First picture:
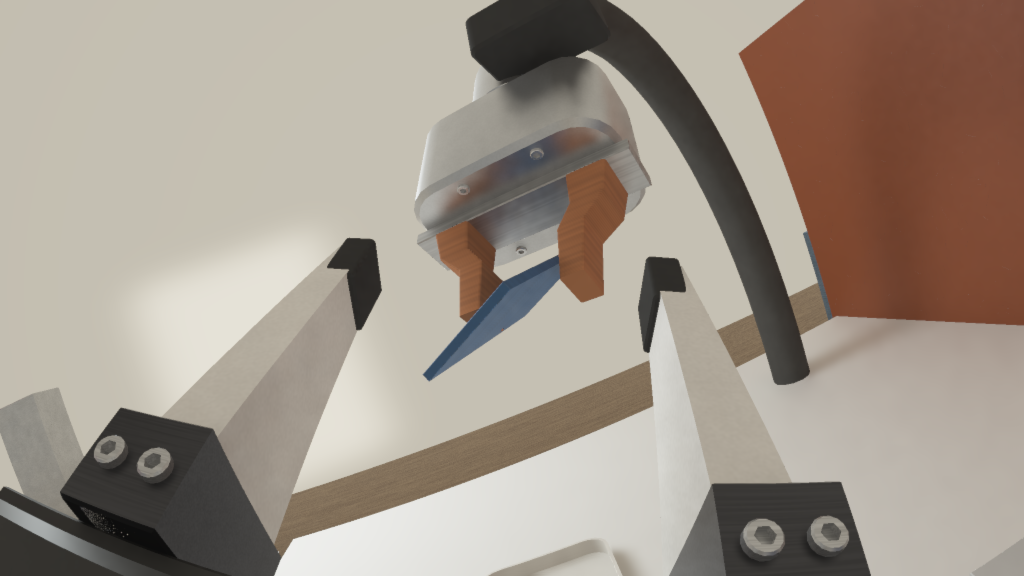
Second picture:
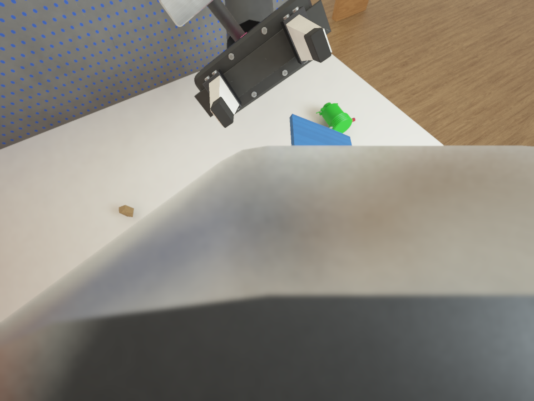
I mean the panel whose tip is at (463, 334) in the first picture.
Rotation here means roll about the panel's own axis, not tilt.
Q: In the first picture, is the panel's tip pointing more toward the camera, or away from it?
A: toward
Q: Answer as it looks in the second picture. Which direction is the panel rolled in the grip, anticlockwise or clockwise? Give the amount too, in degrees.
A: 25° clockwise
